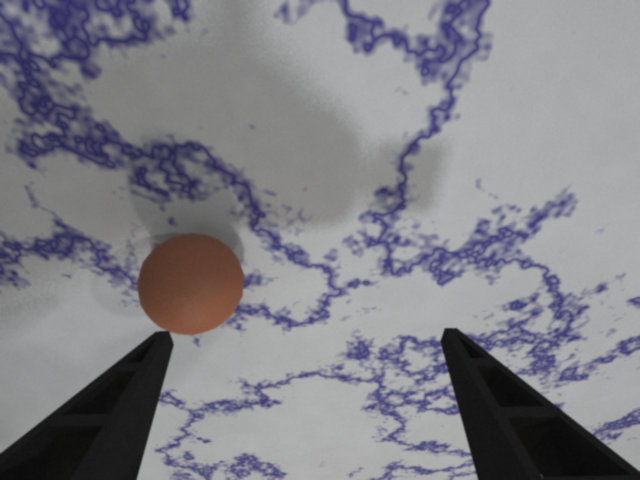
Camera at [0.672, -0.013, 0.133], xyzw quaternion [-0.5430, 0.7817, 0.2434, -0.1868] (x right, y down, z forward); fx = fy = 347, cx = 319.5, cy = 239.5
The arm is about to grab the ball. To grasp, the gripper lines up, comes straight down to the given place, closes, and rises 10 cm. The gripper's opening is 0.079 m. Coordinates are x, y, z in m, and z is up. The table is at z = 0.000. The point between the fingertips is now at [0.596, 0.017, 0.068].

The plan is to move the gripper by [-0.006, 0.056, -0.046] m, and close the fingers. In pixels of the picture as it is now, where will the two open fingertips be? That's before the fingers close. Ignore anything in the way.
[101, 292] and [283, 291]

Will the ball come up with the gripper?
Yes
